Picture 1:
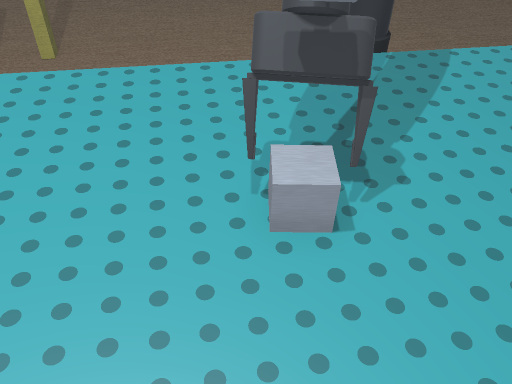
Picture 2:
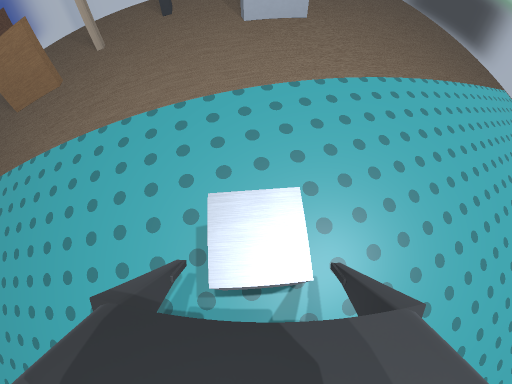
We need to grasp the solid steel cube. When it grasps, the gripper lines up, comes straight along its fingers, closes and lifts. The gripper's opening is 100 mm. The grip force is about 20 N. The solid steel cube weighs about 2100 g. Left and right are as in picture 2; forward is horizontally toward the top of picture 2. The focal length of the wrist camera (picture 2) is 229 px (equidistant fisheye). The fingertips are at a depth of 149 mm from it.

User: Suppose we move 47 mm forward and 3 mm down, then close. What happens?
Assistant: It swings in the fingers, since they grip too far from its center of mass.

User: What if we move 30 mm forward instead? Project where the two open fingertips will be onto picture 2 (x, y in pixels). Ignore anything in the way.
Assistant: (190, 222) and (326, 225)

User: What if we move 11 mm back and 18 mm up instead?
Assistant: (177, 275) and (340, 278)

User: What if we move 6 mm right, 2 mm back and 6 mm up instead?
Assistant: (192, 264) and (340, 266)

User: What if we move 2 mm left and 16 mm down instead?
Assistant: (190, 265) and (321, 268)

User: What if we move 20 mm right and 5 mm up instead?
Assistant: (213, 263) and (359, 262)

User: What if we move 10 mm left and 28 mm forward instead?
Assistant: (176, 224) and (313, 228)

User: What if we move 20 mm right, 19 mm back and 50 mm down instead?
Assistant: (223, 292) and (335, 291)
